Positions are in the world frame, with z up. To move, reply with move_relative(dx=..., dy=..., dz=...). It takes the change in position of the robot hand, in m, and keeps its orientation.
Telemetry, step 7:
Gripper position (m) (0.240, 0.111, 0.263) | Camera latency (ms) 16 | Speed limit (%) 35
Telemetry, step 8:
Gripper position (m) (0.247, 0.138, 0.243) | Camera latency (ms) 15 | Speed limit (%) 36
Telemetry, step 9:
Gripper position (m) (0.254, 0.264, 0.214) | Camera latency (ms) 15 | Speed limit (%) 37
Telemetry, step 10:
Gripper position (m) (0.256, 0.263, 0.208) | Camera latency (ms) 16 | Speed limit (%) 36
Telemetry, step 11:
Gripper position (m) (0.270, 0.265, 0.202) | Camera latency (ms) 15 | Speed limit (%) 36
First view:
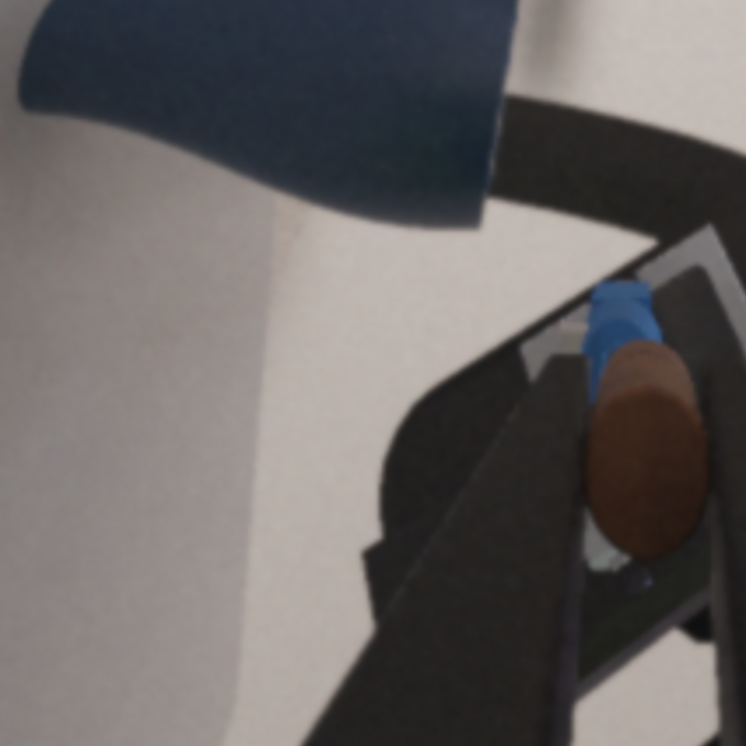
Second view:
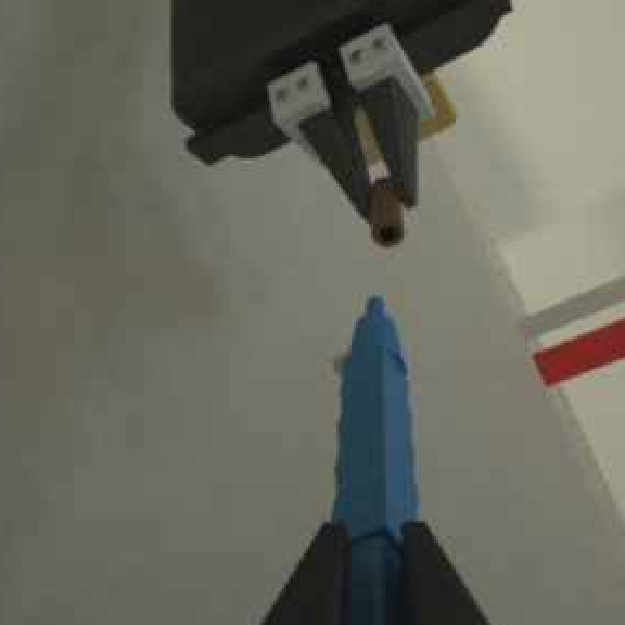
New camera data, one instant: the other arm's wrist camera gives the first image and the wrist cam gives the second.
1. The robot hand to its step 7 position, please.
move_relative(dx=-0.030, dy=-0.154, dz=0.061)

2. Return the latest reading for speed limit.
36%

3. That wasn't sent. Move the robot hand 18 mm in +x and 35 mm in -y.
move_relative(dx=0.018, dy=-0.035, dz=0.000)
